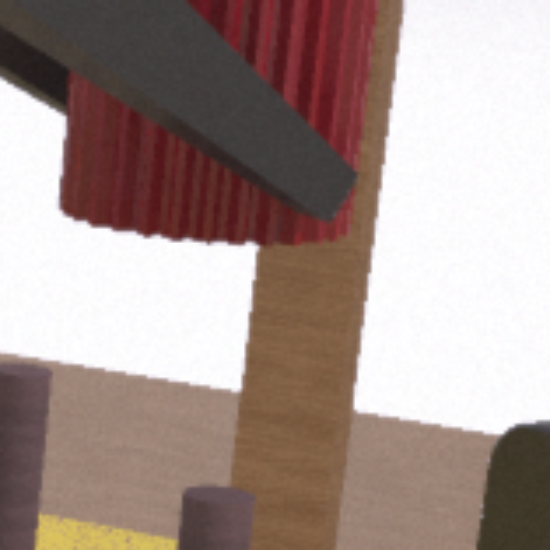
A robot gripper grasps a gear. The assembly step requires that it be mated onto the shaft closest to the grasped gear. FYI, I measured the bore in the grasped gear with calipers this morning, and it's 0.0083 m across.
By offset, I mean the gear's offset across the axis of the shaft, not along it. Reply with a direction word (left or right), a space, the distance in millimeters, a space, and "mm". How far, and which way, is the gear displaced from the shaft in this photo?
left 4 mm
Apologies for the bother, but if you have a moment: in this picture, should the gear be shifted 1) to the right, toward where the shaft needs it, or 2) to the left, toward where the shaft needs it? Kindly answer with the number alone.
1
